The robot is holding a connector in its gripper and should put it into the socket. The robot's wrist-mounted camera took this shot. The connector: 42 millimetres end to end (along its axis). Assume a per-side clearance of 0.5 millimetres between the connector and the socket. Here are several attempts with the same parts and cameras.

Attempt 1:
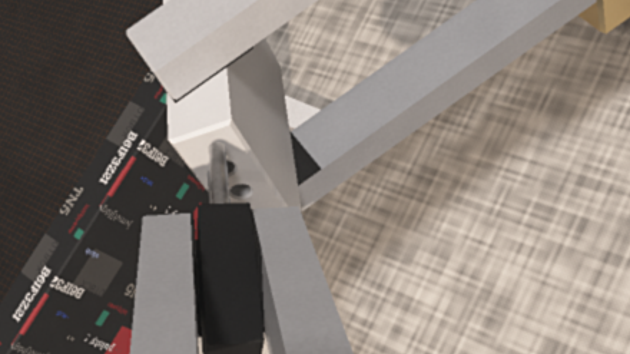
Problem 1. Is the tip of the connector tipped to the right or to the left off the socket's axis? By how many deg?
0 degrees

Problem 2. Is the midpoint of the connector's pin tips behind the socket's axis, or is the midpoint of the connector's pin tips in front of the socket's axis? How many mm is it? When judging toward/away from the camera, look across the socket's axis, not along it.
in front, 7 mm

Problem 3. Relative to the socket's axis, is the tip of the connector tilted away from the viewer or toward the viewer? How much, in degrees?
toward, 3 degrees

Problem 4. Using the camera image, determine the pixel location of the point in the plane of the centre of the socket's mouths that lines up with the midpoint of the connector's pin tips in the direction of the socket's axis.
[215, 157]

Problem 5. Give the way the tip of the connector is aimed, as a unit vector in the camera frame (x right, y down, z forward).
[-0.12, -0.84, 0.52]

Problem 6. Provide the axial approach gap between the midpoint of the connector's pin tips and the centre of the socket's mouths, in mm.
1 mm

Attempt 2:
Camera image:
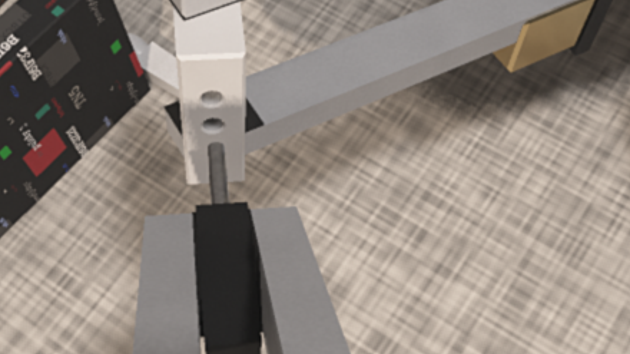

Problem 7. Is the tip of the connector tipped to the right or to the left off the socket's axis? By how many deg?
0 degrees

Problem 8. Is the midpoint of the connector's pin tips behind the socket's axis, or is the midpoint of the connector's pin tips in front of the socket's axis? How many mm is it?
0 mm

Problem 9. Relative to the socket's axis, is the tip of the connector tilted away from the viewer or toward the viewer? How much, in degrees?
0 degrees

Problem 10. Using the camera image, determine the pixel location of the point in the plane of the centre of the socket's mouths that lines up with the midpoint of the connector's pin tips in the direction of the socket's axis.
[212, 113]

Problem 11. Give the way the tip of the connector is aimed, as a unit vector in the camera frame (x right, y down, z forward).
[-0.12, -0.84, 0.52]

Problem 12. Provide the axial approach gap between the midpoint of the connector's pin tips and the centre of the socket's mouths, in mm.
12 mm

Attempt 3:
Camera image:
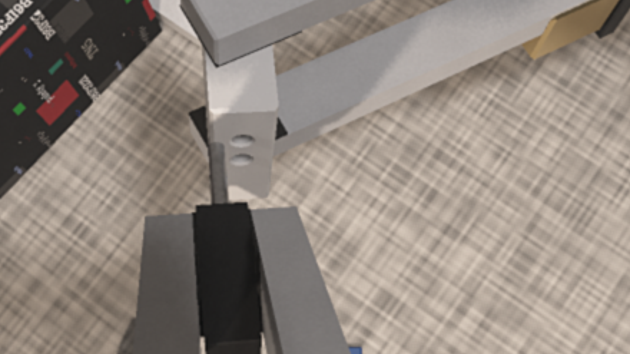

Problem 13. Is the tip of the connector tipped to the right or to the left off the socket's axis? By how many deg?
left, 1 degree

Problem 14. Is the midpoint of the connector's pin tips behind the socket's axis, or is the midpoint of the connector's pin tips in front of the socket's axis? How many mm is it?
in front, 6 mm

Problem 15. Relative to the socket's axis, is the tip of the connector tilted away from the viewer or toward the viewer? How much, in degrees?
away, 10 degrees

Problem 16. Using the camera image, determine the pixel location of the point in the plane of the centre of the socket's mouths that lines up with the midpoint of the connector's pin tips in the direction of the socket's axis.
[214, 138]

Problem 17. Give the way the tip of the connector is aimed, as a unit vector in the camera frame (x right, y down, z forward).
[-0.12, -0.84, 0.52]

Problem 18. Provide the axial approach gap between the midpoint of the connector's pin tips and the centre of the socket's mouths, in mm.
5 mm

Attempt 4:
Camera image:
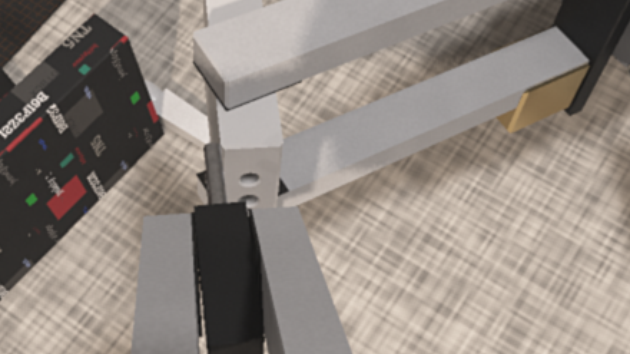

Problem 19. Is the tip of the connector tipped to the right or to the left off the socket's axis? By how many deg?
left, 1 degree

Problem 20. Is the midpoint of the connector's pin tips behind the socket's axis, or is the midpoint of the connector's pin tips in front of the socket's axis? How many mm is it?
in front, 22 mm

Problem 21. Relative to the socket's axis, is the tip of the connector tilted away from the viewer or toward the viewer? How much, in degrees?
0 degrees

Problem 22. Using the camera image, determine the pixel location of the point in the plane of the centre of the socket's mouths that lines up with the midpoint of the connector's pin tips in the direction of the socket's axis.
[209, 128]

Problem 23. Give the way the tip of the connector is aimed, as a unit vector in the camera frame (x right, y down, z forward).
[-0.15, -0.84, 0.52]

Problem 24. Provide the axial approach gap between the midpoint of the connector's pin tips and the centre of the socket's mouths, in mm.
8 mm

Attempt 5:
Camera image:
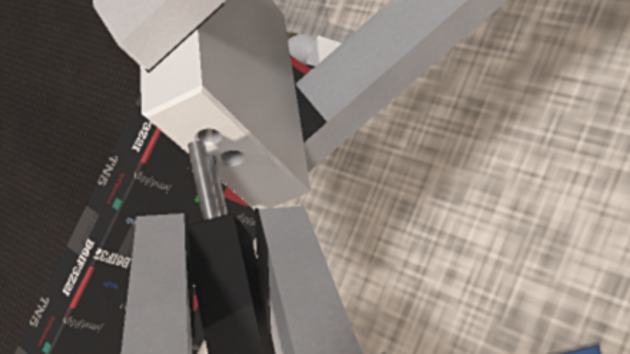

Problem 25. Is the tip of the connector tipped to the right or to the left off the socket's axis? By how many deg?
left, 7 degrees

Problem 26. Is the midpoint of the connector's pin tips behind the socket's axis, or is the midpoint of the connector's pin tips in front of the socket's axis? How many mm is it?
in front, 2 mm

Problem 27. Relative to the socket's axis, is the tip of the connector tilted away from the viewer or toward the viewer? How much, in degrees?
toward, 16 degrees

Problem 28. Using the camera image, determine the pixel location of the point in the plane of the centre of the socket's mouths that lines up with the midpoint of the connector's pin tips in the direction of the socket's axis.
[201, 143]

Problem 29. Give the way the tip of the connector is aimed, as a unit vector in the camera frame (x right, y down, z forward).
[-0.22, -0.94, 0.25]

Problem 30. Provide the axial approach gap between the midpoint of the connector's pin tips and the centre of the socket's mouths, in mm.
2 mm

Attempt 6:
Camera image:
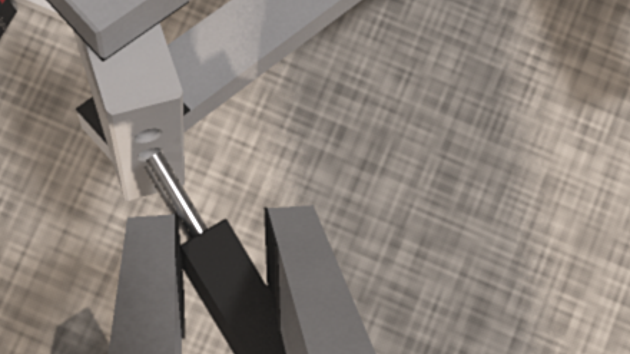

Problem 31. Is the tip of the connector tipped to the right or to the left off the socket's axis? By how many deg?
left, 13 degrees

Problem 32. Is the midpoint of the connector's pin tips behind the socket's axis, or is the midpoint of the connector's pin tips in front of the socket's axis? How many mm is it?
0 mm

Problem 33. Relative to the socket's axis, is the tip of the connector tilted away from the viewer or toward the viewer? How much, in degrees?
toward, 16 degrees

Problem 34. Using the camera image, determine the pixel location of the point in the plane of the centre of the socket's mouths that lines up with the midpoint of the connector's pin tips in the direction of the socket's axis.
[147, 146]

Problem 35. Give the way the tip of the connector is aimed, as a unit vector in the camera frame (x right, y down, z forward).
[-0.51, -0.86, -0.04]

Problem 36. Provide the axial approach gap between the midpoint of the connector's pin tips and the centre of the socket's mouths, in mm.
3 mm
